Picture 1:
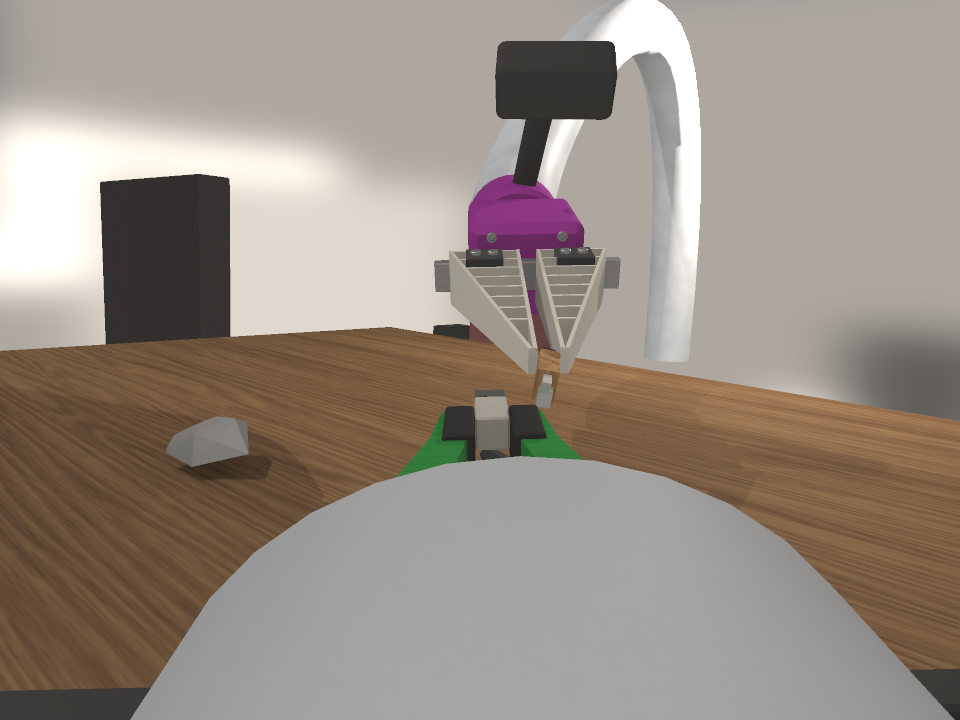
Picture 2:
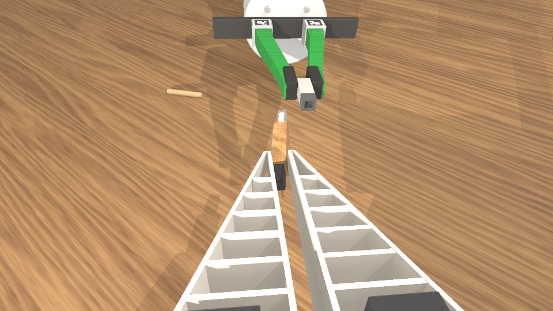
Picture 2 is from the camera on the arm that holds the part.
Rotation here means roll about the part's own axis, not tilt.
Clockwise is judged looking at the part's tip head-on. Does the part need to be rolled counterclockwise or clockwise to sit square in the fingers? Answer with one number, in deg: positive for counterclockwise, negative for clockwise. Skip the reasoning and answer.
+12

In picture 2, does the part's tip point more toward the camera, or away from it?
away

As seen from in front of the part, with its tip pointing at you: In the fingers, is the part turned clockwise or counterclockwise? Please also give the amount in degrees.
clockwise, 12 degrees

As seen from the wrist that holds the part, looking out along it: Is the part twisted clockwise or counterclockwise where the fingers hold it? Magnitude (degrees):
counterclockwise, 12 degrees
